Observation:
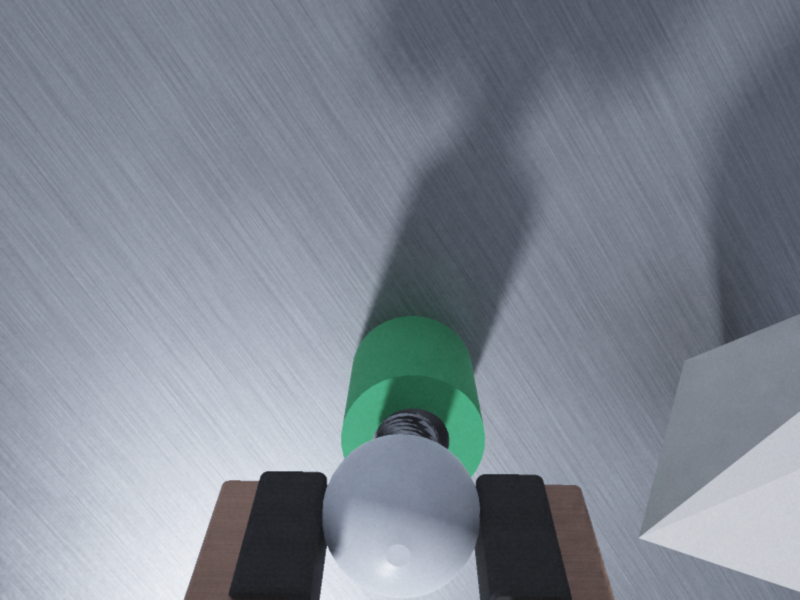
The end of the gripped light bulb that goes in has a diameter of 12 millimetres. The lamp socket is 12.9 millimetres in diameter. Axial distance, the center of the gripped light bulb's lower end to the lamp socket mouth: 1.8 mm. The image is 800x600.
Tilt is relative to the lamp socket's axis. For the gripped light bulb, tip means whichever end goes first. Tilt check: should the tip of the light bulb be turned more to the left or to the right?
left
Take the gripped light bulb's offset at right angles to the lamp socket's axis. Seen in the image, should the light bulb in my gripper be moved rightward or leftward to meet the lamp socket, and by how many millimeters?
Rightward, 1 mm
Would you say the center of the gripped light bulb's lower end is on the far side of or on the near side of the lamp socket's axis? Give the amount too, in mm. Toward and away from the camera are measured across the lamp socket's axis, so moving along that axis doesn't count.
Near side, 1 mm
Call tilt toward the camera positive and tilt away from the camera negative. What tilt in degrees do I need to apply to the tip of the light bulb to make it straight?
+6°
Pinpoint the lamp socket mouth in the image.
[413, 441]
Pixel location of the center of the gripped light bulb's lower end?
[406, 442]
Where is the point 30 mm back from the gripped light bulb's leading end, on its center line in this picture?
[400, 528]
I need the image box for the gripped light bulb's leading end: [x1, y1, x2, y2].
[373, 411, 439, 473]
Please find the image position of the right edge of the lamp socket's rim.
[449, 441]
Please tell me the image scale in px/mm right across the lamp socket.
5.7
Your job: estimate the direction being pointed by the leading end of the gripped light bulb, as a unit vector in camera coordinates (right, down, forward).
[0.04, -0.22, 0.98]
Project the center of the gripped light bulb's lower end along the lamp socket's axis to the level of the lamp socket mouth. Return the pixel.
[406, 437]
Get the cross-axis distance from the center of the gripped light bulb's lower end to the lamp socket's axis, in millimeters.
1 mm
